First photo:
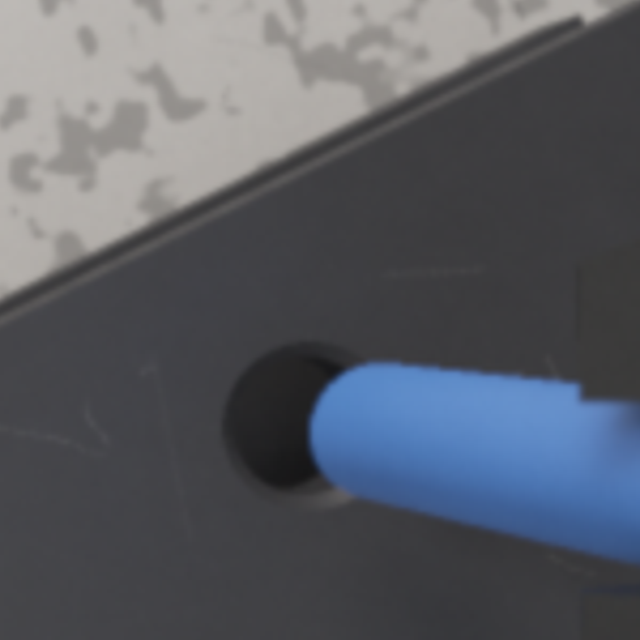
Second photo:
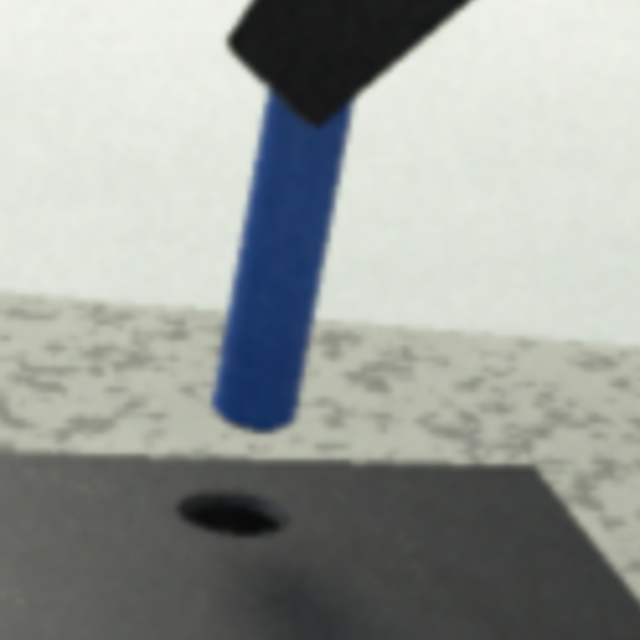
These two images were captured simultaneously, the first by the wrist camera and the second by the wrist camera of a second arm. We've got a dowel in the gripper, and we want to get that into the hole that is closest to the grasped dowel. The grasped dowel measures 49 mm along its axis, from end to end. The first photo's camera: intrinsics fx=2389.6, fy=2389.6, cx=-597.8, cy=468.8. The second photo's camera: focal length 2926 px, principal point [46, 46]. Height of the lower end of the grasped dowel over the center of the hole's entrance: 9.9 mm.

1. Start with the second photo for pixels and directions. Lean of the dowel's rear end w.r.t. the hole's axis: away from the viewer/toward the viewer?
toward

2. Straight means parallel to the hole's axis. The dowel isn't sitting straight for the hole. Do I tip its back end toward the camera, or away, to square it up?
Away

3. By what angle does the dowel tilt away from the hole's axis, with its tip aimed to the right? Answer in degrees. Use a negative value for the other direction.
-4

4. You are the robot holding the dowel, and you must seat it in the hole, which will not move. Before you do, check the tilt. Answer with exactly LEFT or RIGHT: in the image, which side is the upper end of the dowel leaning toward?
RIGHT

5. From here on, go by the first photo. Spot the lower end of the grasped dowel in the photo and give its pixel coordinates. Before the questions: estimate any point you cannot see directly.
[371, 430]

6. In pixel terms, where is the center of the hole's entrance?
[308, 426]

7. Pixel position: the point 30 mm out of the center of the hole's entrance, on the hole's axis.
[478, 447]

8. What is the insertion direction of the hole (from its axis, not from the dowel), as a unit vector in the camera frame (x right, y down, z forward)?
[0.08, -0.06, 1.00]

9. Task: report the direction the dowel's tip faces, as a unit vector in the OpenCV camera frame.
[-0.01, -0.09, 1.00]

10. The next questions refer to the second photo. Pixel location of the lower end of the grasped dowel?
[251, 418]

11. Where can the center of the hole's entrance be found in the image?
[233, 513]

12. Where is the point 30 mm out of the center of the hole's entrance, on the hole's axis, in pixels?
[262, 217]

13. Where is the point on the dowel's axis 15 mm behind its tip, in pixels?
[278, 274]

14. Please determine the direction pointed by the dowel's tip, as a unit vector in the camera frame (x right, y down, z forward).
[-0.15, 0.95, 0.28]

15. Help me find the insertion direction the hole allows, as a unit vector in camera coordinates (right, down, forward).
[-0.08, 0.97, 0.22]

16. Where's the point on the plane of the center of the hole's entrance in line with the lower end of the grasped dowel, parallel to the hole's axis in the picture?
[242, 515]

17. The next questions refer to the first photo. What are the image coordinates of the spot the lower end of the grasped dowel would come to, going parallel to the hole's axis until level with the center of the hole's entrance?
[322, 424]

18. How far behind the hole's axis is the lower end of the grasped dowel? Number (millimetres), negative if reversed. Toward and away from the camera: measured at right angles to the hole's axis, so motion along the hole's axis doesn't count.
+1

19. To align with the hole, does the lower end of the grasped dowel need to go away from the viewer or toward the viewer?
toward
